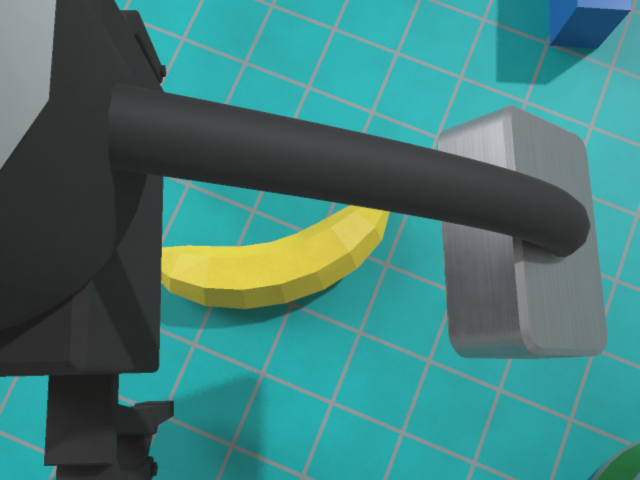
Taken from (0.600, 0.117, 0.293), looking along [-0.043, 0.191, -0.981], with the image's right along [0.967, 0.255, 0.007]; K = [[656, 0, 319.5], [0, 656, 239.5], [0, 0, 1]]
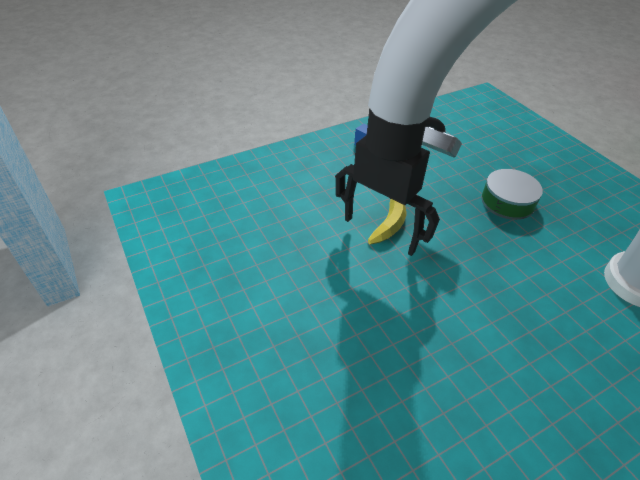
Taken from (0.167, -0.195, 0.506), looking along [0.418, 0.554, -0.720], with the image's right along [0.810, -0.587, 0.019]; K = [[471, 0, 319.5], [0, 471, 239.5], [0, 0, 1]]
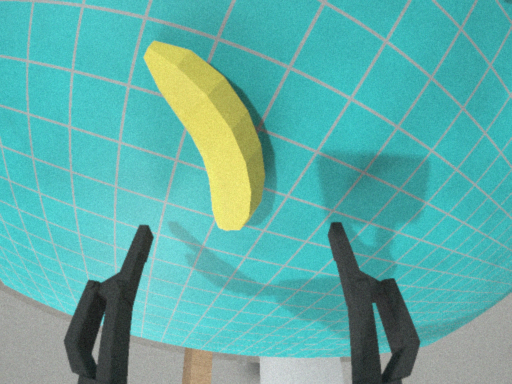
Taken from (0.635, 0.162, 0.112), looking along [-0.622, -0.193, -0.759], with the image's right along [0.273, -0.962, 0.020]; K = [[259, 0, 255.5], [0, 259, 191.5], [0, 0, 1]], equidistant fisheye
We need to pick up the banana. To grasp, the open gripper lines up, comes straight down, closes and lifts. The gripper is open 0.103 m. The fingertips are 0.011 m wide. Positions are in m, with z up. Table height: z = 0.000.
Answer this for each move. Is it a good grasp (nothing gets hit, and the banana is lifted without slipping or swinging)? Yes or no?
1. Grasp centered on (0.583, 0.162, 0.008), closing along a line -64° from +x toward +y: Yes
